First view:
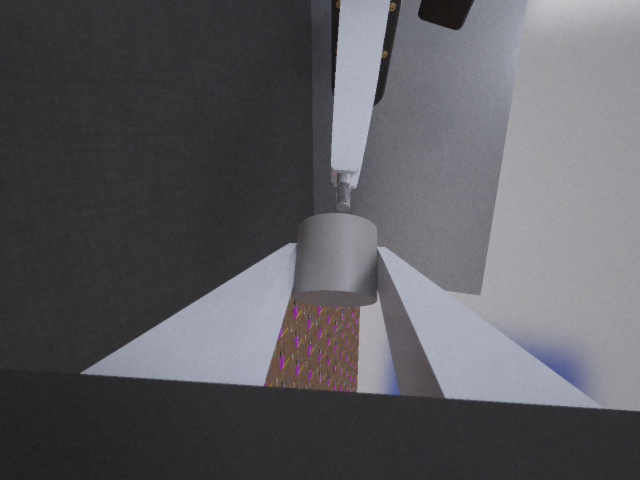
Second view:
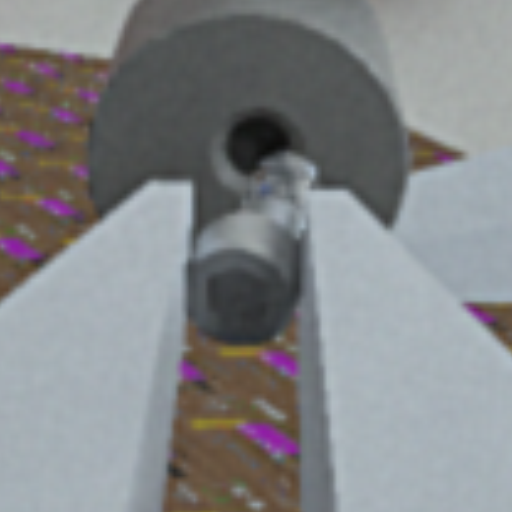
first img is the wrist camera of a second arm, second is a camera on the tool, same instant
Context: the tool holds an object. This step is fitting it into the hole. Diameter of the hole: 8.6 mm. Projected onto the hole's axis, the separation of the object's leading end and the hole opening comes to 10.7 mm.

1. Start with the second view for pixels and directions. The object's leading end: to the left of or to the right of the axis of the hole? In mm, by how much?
3.5 mm right

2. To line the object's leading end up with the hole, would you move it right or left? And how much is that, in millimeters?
3.5 mm left
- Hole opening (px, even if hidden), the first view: [341, 228]
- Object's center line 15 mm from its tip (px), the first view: [343, 185]
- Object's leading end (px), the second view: [285, 182]
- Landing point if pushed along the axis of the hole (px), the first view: [342, 226]
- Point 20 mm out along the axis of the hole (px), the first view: [342, 195]
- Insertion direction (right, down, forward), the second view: [0.07, -0.35, 0.93]
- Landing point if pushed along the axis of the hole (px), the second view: [285, 151]
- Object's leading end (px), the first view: [342, 207]

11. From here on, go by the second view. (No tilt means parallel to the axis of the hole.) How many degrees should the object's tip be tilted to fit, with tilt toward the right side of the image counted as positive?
-9°

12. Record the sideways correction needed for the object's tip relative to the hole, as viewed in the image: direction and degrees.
Left, 9°
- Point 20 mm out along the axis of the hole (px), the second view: [255, 213]
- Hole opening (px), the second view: [258, 152]
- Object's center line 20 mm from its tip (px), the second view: [257, 248]

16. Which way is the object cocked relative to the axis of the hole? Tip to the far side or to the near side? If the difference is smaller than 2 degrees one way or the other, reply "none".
none
